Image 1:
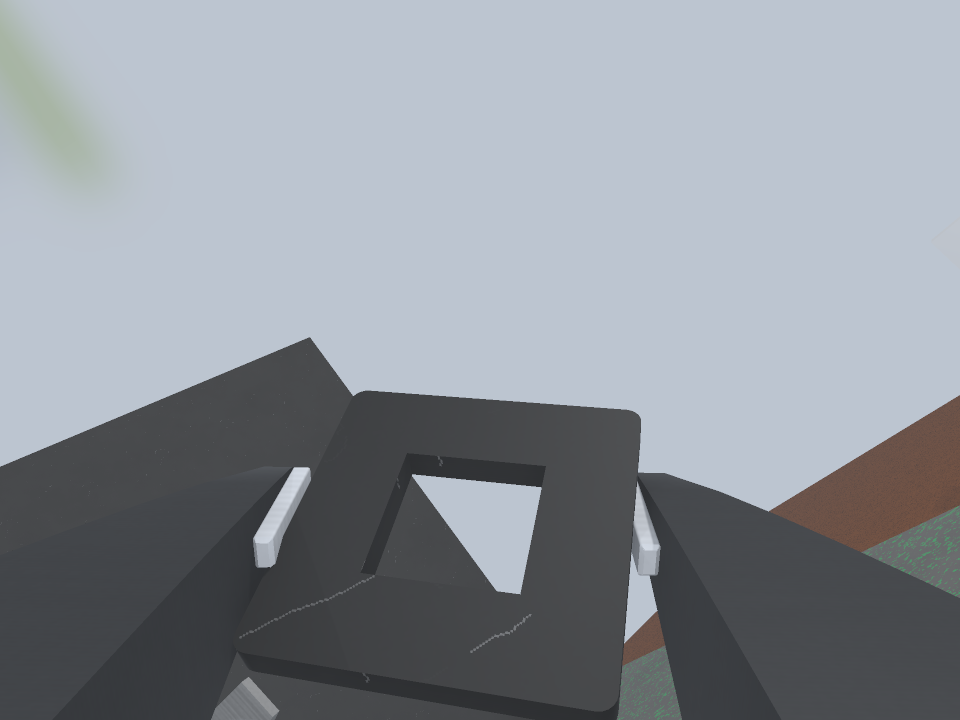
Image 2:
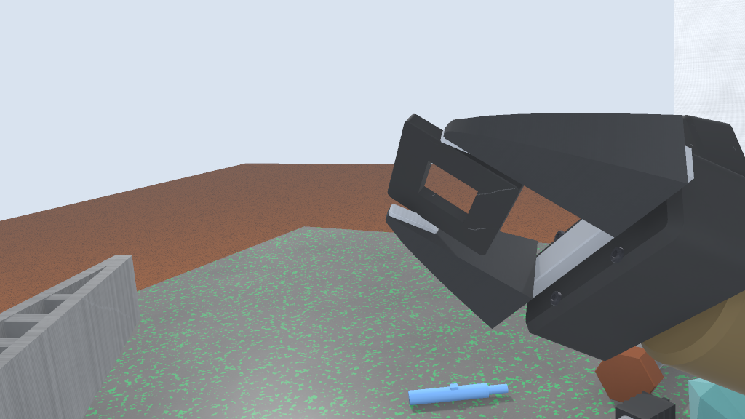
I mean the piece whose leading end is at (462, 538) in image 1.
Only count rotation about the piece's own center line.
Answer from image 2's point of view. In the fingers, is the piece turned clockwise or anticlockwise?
anticlockwise

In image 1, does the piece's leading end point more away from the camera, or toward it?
away
